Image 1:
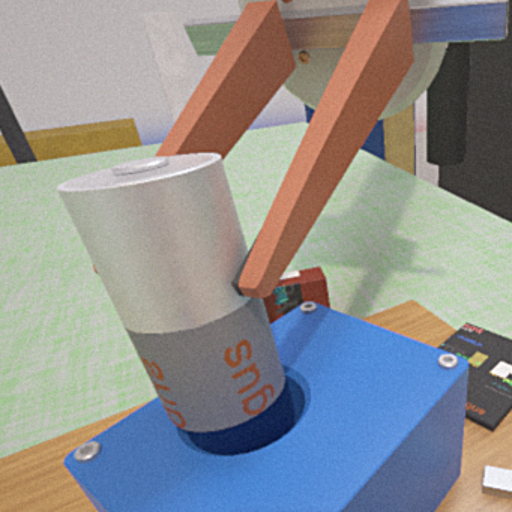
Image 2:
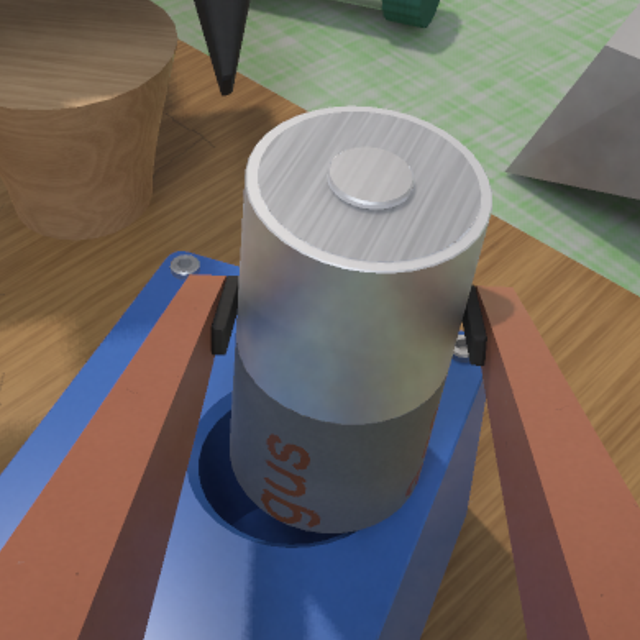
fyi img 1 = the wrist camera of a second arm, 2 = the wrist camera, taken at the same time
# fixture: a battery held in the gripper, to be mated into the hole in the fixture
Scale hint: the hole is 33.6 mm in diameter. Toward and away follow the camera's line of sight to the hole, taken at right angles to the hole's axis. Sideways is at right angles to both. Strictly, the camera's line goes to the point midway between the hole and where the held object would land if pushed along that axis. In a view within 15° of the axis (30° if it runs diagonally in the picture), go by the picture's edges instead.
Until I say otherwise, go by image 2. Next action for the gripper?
Tilt the battery's back end 5° to the left and 3° further from the camera, pivoting on its tip. Move the battery 0.53 cm to the left and 0.10 cm further from the camera. Then slide it straight in.
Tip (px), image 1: (227, 391)
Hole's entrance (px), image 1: (245, 403)
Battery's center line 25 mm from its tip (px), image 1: (198, 315)
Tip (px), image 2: (326, 449)
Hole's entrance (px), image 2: (295, 455)
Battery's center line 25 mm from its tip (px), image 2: (341, 355)
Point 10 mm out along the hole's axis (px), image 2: (294, 417)
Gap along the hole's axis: 0.28 cm
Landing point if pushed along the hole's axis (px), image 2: (326, 459)
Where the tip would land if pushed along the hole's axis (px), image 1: (230, 399)

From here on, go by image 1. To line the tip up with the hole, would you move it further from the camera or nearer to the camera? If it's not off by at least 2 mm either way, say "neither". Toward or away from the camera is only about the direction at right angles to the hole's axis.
Nearer

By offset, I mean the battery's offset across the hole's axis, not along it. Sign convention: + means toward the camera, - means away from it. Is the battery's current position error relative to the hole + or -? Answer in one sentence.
The error is -.

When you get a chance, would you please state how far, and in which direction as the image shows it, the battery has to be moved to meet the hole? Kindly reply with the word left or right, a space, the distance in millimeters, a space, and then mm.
right 3.4 mm

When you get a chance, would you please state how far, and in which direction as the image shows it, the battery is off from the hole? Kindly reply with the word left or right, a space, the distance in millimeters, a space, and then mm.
left 3.4 mm
